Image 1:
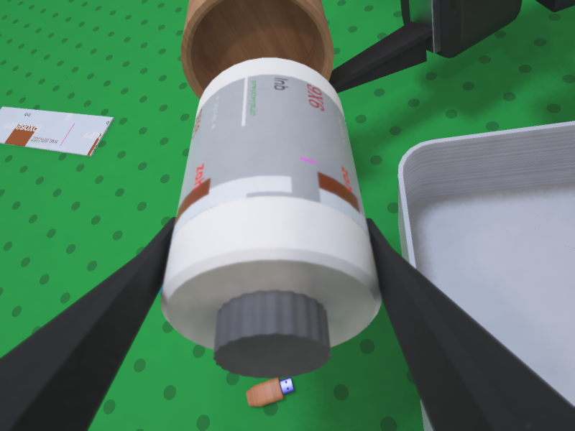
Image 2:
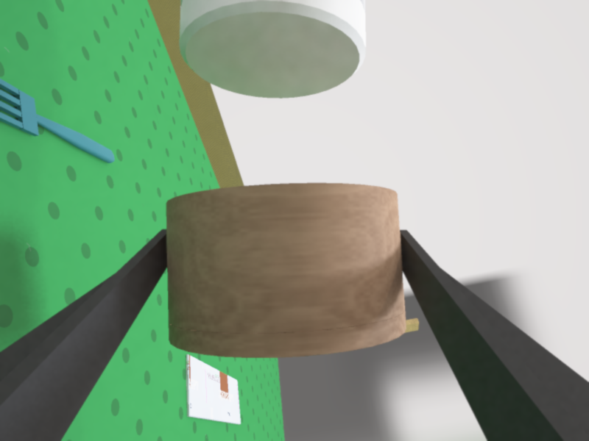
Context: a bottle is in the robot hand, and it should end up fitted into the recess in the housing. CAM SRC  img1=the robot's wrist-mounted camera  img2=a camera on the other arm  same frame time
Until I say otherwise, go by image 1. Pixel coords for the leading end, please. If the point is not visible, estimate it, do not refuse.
(270, 124)

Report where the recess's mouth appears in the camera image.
(258, 64)

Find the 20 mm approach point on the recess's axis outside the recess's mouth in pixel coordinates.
(259, 86)

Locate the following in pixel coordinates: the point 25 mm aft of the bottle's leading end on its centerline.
(271, 162)

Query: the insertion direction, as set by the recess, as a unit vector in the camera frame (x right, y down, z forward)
[-0.07, -0.78, 0.62]

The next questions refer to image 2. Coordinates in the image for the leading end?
(273, 64)

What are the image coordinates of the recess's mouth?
(282, 202)

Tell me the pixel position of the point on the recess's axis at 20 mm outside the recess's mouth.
(280, 146)

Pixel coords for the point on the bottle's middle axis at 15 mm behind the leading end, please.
(273, 23)

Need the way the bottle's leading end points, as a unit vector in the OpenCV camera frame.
[-0.01, 0.99, -0.11]

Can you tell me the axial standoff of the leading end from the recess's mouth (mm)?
48.6

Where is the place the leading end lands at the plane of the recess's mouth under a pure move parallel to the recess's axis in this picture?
(279, 201)

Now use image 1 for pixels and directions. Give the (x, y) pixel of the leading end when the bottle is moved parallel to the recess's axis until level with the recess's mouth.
(266, 63)

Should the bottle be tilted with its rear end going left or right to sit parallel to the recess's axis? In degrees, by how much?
2° right

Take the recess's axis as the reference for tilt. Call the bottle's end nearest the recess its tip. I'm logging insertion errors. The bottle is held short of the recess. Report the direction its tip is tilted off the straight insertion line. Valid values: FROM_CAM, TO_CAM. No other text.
FROM_CAM

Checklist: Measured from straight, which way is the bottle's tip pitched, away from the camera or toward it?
The tip is pitched 2° away from the camera.

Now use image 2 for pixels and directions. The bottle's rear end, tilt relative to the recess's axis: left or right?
right

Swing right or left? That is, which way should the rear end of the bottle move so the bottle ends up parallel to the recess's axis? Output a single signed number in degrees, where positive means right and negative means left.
-3
